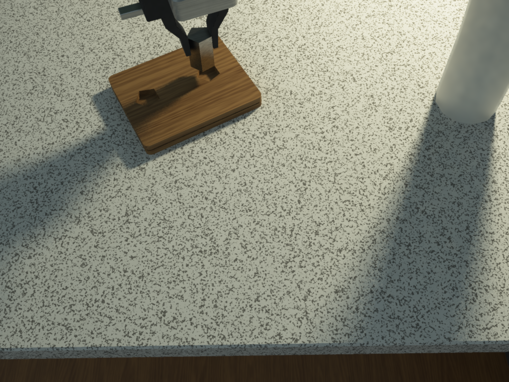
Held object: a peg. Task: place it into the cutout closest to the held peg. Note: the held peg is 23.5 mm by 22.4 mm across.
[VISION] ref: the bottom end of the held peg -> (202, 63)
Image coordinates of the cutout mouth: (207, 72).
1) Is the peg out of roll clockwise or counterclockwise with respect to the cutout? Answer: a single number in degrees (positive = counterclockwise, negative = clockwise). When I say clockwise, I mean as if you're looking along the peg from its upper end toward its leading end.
-8
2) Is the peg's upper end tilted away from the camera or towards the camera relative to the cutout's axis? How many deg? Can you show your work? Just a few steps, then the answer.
If it were straight, the peg would be seen about 46° from end-on
It's seen about 49° from end-on
Its upper end leans 49 - 46 = 3° away from the camera, so its leading end points towards the camera
Answer: 3 deg away
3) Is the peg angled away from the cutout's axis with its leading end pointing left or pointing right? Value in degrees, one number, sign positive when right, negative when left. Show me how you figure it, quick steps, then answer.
Leading end at (202, 63)
30 mm back along its center line: (199, 38)
If it were straight, that would be at (198, 40)
The difference has a component of 0.9 px right
At about 1.07 px/mm, that's 0.9 / 1.07 = 0.8 mm
Its upper end leans asin(0.8 / 30) = 2° that way, so its leading end points left
Answer: -2
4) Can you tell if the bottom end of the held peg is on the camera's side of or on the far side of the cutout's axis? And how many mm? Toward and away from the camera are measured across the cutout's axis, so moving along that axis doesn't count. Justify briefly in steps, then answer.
Leading end at (202, 63), cutout at (207, 72)
Gap along the axis ≈ 14.4 mm
Pushed straight in, it lands at (204, 73)
Its miss has a component of 0.9 px towards the camera
Scale that way ≈ 0.72 px/mm
Offset = 0.9 / 0.72 = 1.2 mm
Answer: 1.2 mm to the camera's side
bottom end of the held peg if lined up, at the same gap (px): (206, 62)
